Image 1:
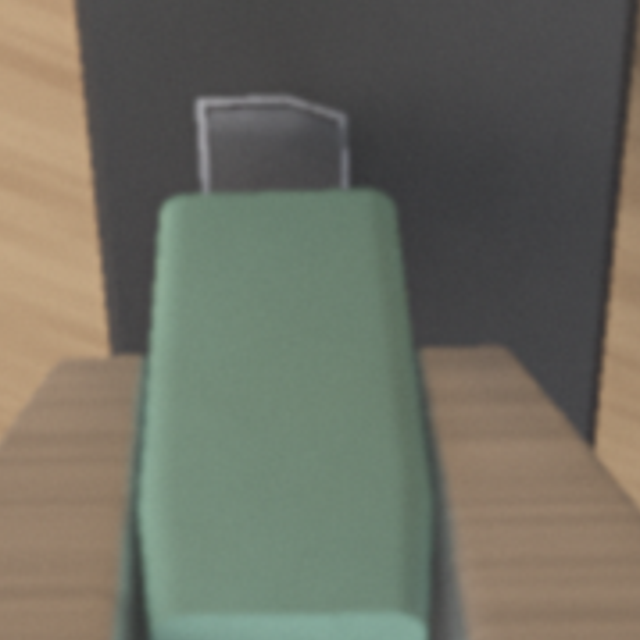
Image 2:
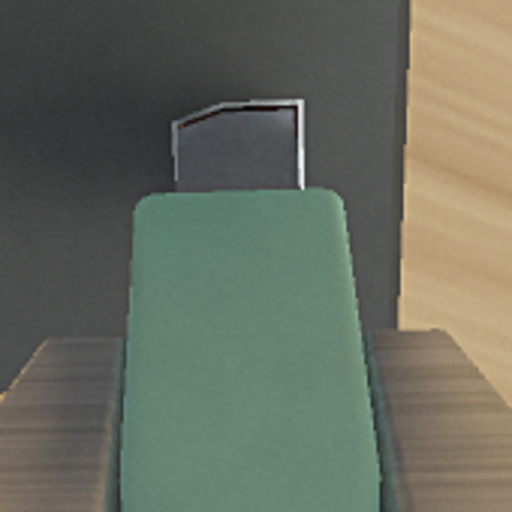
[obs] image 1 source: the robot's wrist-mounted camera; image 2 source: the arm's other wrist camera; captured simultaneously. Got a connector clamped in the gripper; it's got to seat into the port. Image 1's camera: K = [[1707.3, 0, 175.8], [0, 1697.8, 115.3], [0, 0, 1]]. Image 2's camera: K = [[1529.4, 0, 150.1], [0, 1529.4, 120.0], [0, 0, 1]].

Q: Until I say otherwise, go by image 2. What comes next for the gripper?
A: It's lined up and straight, so slide it straight in.
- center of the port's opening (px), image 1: (273, 163)
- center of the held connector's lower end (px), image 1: (276, 164)
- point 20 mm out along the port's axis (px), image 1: (281, 395)
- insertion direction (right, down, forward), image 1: [0.03, -0.53, 0.84]
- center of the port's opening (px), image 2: (238, 160)
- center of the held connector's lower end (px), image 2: (236, 162)
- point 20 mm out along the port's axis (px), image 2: (245, 374)
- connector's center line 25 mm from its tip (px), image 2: (247, 444)
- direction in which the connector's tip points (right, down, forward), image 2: [0.02, -0.55, 0.84]
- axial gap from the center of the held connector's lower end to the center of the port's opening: 0 mm
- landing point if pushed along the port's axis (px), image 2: (236, 160)
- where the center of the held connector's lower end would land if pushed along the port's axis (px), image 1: (276, 162)
